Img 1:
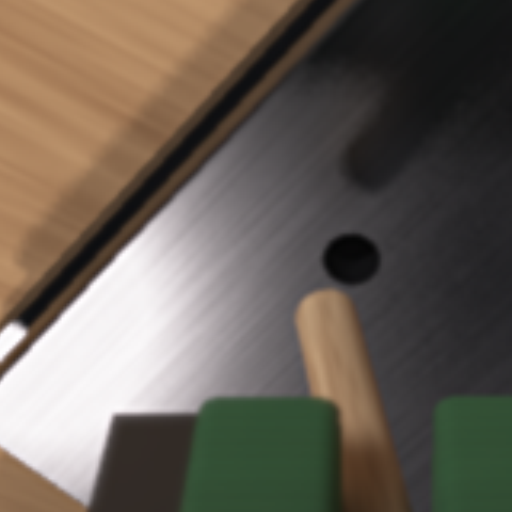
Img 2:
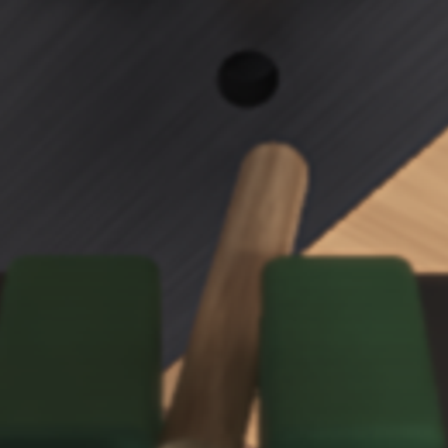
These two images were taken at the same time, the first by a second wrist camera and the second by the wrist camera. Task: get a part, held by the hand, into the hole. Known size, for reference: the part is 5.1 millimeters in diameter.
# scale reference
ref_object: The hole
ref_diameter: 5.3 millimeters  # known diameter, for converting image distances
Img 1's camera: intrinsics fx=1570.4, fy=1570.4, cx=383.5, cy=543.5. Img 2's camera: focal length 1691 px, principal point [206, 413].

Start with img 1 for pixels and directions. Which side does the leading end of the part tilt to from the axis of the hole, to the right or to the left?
left
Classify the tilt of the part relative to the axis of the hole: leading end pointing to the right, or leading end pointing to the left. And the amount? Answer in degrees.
left, 9 deg
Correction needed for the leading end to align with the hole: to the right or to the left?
right
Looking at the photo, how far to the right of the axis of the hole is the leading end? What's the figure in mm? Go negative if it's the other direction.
-1.9
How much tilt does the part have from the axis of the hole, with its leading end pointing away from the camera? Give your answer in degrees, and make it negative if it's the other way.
-1
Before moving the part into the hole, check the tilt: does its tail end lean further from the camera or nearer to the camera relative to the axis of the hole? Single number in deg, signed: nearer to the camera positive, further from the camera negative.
-1
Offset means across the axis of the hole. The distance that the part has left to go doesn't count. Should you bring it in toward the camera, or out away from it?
Out away from it
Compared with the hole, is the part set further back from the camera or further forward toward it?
Further forward
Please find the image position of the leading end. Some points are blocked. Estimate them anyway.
[326, 317]
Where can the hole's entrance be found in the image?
[351, 259]
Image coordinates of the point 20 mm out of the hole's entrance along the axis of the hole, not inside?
[347, 375]
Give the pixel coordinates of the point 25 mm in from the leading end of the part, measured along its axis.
[371, 498]
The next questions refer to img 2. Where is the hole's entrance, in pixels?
[247, 79]
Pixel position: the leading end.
[274, 173]
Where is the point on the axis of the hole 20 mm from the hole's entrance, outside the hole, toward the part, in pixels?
[253, 201]
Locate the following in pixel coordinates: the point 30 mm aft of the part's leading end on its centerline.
[215, 392]
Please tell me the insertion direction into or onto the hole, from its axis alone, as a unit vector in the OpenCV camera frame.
[0.00, -0.61, 0.79]
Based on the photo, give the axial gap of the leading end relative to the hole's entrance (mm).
13.2 mm
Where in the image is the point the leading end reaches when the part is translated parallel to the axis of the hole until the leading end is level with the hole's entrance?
[269, 95]
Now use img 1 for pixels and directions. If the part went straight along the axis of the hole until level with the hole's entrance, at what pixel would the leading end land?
[330, 244]
